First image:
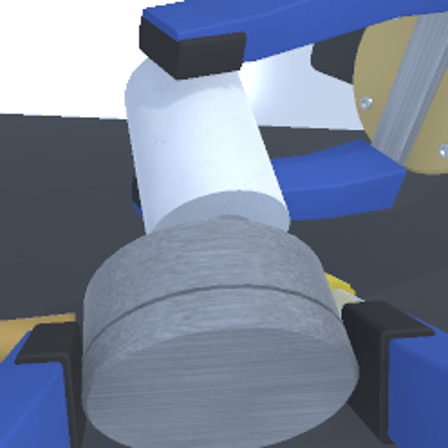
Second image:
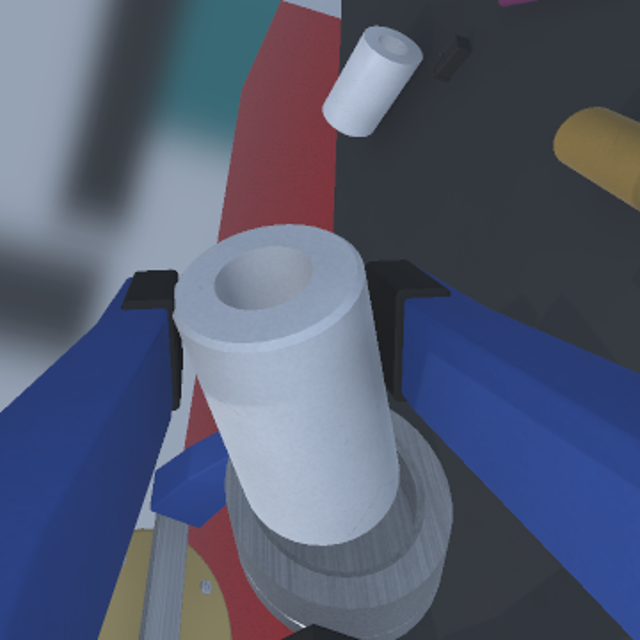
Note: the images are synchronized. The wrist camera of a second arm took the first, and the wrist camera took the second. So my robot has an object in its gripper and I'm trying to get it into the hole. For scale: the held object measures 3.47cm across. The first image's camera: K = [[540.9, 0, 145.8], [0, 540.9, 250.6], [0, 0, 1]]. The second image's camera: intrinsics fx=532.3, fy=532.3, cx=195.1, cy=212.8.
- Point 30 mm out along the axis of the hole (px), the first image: [189, 213]
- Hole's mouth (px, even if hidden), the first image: [204, 304]
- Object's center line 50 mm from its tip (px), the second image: [267, 293]
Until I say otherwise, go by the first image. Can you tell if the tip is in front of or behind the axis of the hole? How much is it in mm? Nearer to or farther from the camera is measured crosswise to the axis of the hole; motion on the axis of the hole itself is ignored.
In front, 2.9 mm
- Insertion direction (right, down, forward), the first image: [0.06, 0.74, -0.67]
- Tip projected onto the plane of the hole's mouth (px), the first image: [230, 292]
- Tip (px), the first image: [218, 237]
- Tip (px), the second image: [317, 464]
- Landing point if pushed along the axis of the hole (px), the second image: [319, 504]
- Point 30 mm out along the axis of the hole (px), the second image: [330, 406]
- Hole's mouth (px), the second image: [332, 481]
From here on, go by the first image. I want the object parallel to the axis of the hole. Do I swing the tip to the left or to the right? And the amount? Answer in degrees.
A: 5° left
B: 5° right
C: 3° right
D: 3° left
D
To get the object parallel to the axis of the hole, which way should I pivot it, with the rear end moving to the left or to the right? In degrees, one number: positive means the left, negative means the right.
-3
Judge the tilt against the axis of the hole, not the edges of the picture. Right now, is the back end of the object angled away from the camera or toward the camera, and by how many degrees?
Toward the camera, 9 degrees
